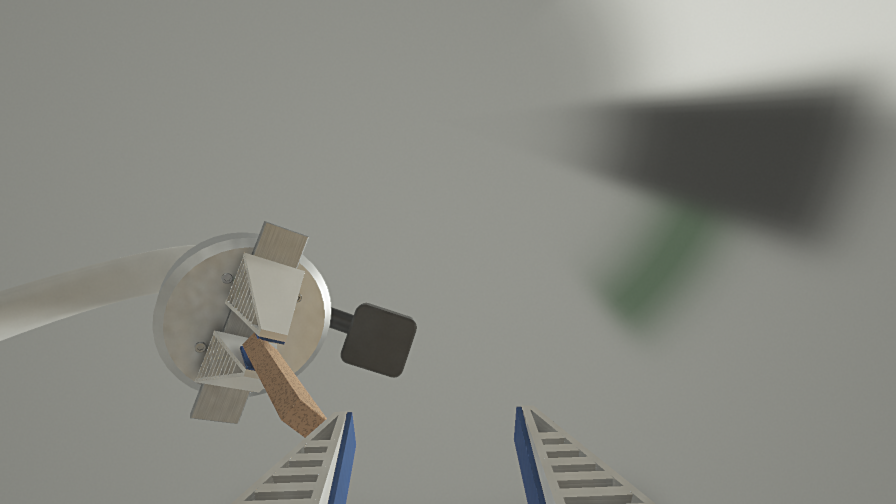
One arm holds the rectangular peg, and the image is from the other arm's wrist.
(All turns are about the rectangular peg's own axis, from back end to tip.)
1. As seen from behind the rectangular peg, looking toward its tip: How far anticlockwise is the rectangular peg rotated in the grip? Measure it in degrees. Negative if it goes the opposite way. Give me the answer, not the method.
26.2

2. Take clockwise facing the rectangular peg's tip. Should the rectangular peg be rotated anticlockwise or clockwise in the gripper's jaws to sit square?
Anticlockwise
